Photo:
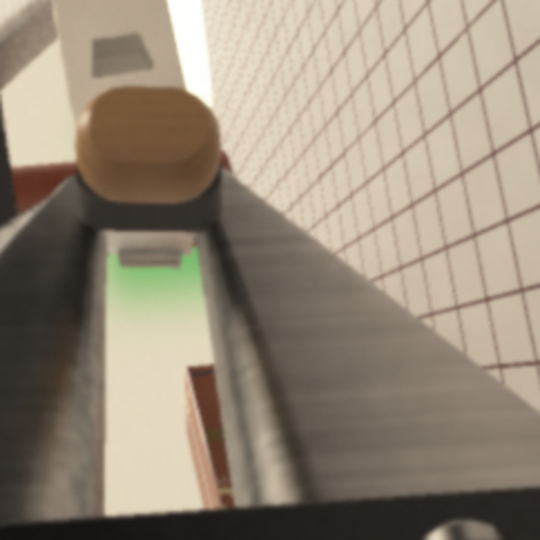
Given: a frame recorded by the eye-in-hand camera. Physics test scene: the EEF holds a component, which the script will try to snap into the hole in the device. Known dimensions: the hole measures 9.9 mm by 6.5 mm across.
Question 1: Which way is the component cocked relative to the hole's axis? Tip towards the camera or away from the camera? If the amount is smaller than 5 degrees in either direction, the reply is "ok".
ok
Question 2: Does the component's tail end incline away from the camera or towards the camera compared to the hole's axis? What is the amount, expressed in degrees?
towards, 0.5 degrees
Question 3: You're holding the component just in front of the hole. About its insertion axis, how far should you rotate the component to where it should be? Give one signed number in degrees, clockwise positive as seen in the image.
-11.6°
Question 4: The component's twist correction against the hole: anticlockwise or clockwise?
The twist correction is anticlockwise.
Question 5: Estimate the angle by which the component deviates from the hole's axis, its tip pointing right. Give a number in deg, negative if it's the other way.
+1.0
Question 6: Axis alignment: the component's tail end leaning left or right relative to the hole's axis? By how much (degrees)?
left, 1.0 degrees
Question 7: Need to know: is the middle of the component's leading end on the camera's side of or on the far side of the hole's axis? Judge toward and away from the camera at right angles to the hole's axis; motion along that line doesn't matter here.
camera's side
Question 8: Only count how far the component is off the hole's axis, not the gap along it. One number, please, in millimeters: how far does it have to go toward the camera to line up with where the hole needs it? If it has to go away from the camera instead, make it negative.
-31.4 mm
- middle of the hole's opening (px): (119, 54)
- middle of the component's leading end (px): (150, 249)
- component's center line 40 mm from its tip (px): (148, 160)
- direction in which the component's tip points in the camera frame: [-0.01, 0.26, 0.97]
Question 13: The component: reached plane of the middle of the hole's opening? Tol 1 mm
yes
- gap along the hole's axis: 0.2 mm
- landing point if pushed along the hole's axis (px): (150, 250)
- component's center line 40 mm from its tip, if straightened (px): (155, 156)
